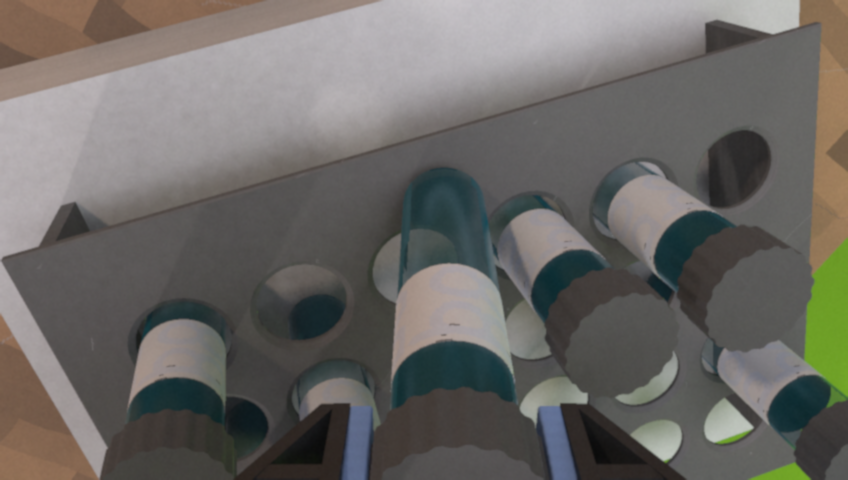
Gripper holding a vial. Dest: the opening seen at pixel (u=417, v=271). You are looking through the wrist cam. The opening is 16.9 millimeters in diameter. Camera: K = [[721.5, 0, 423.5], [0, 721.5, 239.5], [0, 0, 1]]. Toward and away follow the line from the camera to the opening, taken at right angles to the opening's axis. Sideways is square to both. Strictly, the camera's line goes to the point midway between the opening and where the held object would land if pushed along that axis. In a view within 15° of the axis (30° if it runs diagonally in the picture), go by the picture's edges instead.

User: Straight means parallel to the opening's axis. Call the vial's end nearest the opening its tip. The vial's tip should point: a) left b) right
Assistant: a
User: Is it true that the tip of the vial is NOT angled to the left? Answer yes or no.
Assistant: yes
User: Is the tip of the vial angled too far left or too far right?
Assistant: Too far right
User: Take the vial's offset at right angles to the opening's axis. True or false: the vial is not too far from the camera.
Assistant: True
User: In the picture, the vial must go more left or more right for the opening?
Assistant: More left
